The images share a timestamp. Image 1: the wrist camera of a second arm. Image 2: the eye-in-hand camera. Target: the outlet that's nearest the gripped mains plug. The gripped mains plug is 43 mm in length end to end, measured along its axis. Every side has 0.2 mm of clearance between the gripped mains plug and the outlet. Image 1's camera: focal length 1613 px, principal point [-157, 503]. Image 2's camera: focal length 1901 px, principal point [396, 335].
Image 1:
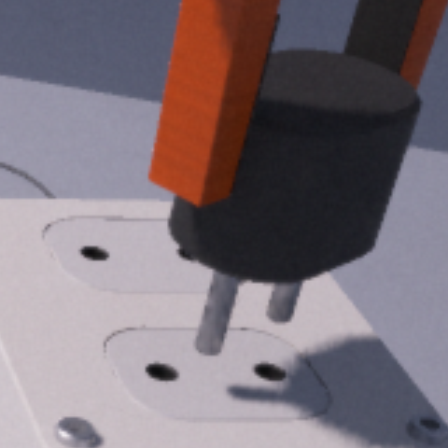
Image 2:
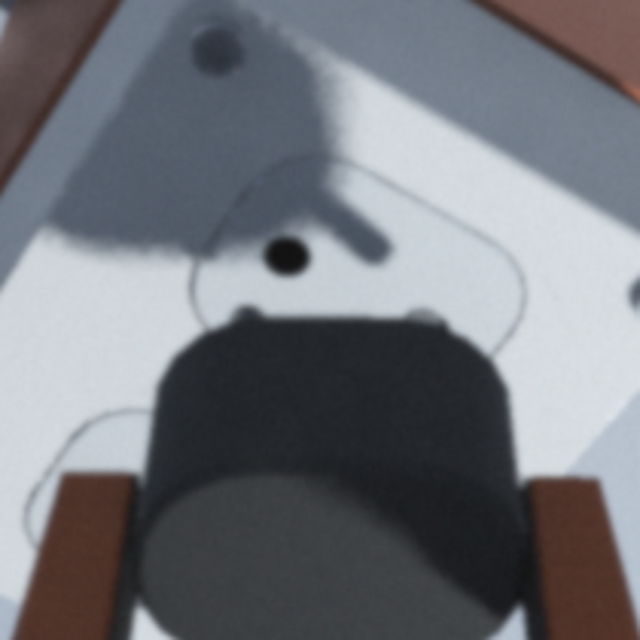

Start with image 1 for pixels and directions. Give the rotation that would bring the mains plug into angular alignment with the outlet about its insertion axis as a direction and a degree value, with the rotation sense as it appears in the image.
clockwise 32 deg
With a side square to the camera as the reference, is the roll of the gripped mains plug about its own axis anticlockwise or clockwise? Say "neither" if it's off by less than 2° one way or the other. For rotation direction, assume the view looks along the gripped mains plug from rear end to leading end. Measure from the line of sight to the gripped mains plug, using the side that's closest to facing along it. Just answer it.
Clockwise
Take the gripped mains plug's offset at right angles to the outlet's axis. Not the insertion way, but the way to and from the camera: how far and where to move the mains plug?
1.5 mm closer to the camera
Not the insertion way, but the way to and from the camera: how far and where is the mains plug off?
1.5 mm too far from the camera
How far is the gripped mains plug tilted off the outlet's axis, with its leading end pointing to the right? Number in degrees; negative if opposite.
0
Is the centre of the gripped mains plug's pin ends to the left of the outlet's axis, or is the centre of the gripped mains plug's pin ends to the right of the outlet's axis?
Right
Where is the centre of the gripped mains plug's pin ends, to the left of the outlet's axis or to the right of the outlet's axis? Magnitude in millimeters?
Right, 2.5 mm
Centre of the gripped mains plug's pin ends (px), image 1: [243, 334]
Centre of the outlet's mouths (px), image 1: [216, 372]
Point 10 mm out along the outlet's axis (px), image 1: [230, 320]
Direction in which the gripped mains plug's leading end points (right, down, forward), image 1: [-0.10, 0.79, 0.60]
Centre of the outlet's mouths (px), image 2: [358, 295]
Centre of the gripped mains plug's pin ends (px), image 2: [334, 319]
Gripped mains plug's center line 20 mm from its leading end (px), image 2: [332, 428]
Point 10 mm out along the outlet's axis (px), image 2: [358, 345]
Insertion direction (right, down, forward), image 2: [-0.02, -0.56, 0.83]
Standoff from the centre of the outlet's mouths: 7.2 mm
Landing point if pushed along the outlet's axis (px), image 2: [335, 284]
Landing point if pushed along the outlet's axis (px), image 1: [232, 371]
